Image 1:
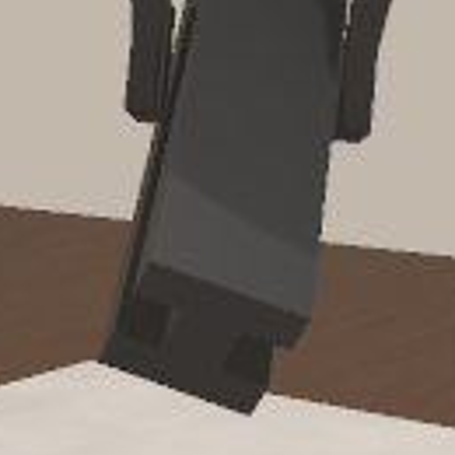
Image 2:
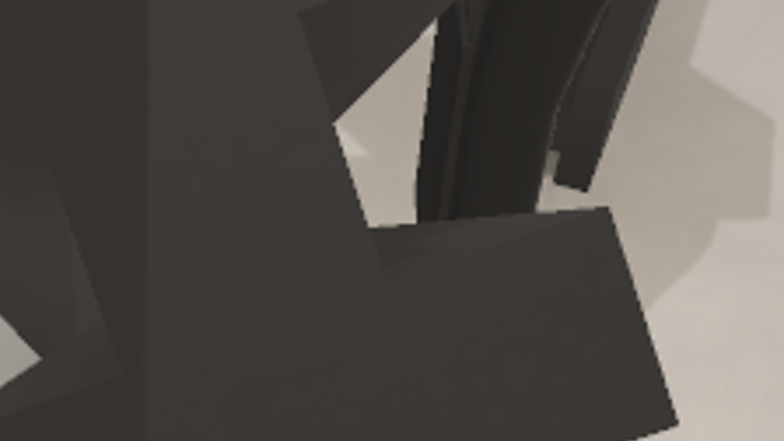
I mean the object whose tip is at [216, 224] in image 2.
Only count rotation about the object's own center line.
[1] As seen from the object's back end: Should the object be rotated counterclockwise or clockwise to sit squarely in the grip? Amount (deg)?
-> Clockwise, 19°
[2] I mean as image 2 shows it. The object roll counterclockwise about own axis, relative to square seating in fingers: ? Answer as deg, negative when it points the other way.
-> 19
